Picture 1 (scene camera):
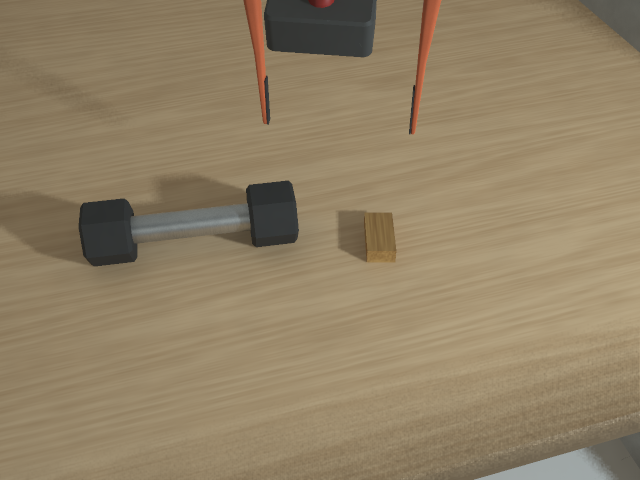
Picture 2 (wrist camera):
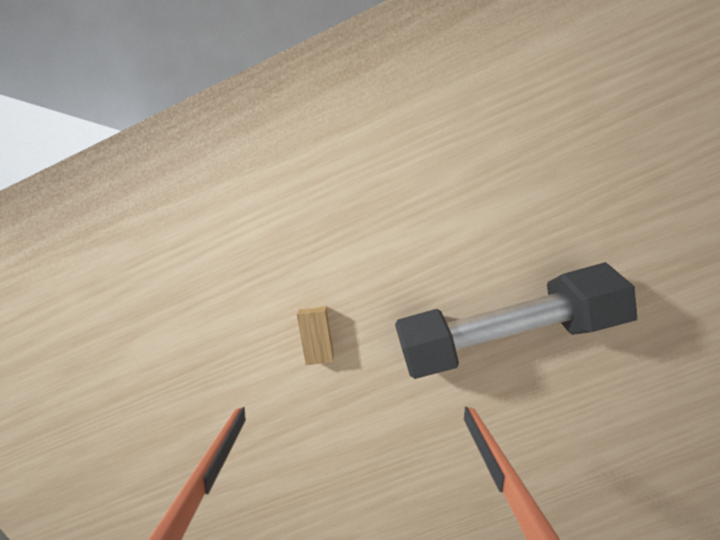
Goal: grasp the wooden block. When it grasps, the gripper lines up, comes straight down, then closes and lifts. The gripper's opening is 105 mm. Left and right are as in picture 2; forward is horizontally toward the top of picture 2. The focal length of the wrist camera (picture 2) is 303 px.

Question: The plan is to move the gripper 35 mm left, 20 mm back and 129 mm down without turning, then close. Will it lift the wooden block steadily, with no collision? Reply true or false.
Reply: true

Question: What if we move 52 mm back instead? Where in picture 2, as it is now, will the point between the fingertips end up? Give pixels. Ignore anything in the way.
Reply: (355, 501)

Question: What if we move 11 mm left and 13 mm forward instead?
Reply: (330, 388)

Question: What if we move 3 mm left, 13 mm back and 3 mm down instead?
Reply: (348, 432)

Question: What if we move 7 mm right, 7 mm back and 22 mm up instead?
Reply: (372, 462)

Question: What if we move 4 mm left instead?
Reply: (347, 413)

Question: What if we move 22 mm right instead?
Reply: (400, 412)

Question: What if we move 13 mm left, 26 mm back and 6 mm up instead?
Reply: (327, 470)

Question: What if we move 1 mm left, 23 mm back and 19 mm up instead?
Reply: (352, 489)
